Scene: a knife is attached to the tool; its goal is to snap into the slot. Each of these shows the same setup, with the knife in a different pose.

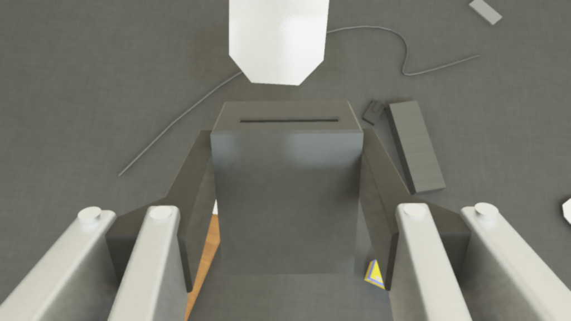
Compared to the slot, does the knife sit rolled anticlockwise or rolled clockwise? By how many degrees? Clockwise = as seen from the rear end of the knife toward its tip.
0°
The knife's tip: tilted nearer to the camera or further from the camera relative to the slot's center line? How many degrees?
further, 2°
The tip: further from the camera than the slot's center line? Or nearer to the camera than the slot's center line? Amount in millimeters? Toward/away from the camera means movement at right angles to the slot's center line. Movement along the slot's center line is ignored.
further, 5.0 mm
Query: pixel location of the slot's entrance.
[289, 119]
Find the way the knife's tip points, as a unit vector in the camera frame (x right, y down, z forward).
[-0.06, 0.89, 0.44]
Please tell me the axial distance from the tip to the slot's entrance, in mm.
9.8 mm

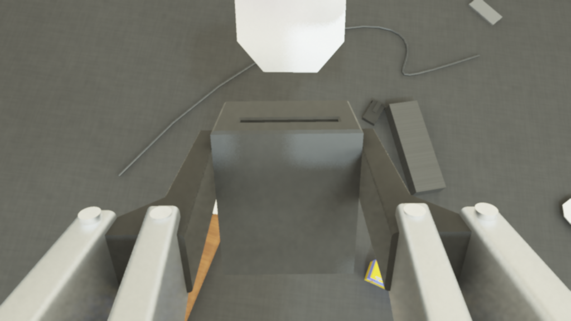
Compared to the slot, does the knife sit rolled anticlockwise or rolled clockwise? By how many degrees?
clockwise, 5°
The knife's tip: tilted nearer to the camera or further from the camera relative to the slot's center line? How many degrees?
0°
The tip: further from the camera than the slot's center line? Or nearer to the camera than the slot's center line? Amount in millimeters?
nearer, 9.0 mm
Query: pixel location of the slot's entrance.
[289, 119]
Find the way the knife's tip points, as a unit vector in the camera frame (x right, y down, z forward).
[0.01, 0.91, 0.42]
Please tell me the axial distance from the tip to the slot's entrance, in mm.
16.5 mm

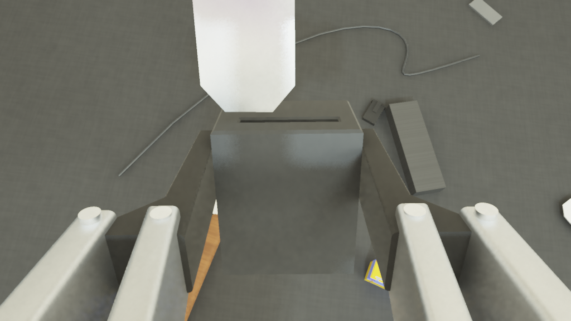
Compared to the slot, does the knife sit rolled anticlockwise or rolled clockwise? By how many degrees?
clockwise, 3°
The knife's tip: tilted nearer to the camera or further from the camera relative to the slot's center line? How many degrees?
nearer, 1°
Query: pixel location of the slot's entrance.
[289, 119]
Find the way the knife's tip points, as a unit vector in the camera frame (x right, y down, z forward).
[0.01, 0.92, 0.40]
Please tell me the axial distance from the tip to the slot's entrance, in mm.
2.7 mm

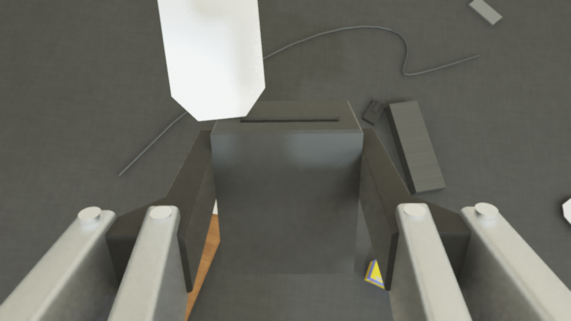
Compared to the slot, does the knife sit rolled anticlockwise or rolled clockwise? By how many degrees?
anticlockwise, 10°
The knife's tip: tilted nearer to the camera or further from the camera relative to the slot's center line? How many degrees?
nearer, 10°
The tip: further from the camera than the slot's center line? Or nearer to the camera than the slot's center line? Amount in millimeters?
further, 2.2 mm
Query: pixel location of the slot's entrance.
[289, 119]
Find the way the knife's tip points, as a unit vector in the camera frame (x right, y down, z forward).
[0.08, 0.96, 0.26]
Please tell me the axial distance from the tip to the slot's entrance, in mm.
0.5 mm

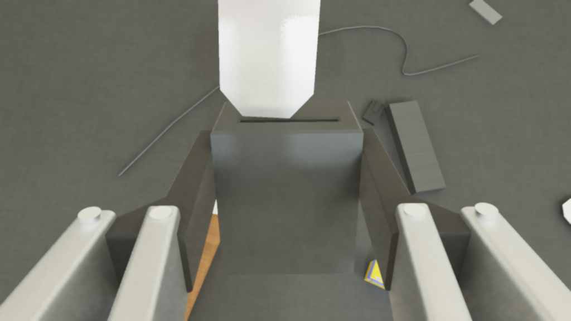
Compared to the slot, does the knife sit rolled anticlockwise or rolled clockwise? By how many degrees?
clockwise, 1°
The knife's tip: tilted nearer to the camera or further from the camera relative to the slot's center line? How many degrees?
0°
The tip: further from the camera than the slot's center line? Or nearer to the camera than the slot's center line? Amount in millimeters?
further, 1.3 mm
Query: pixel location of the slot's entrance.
[289, 119]
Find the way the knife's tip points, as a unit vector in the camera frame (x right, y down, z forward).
[-0.04, 0.91, 0.42]
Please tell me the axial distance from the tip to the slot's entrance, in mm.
0.5 mm

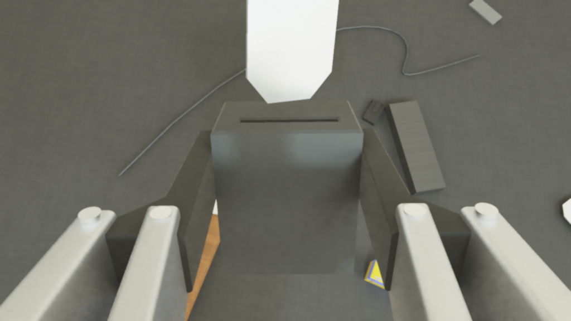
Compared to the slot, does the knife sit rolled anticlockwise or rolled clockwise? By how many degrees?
anticlockwise, 27°
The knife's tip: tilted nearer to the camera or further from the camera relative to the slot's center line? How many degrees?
further, 2°
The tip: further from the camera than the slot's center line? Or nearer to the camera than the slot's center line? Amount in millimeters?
further, 2.0 mm
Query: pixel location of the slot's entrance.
[289, 119]
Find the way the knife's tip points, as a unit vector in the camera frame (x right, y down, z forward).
[-0.05, 0.89, 0.45]
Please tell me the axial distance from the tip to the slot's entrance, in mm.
5.3 mm

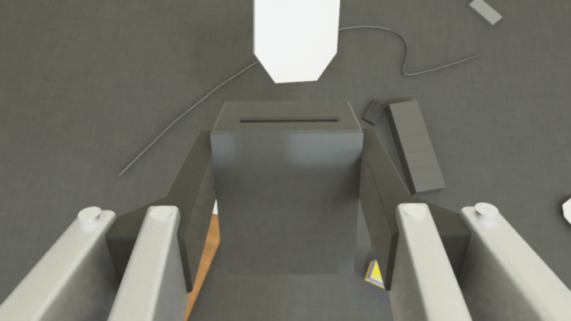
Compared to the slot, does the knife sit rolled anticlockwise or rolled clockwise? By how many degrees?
anticlockwise, 32°
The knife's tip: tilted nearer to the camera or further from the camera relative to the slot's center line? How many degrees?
nearer, 6°
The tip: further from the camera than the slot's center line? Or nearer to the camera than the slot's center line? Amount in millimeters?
further, 0.1 mm
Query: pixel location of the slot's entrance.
[289, 119]
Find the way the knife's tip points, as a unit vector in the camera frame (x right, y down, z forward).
[-0.02, 0.95, 0.32]
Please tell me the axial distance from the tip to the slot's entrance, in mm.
11.7 mm

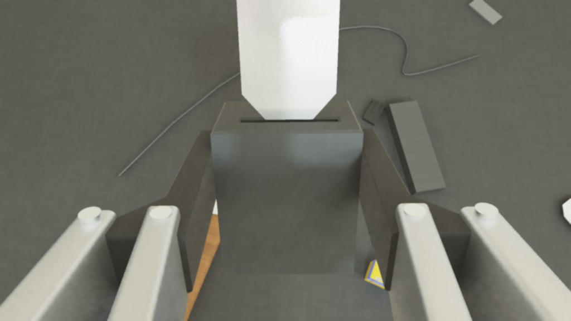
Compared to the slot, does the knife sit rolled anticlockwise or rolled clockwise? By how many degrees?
0°
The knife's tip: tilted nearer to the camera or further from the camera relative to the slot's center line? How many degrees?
0°
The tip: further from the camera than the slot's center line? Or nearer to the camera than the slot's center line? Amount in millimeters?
0.0 mm
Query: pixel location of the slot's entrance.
[289, 119]
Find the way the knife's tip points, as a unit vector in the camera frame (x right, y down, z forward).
[0.01, 0.91, 0.42]
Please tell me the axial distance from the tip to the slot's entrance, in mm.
0.2 mm
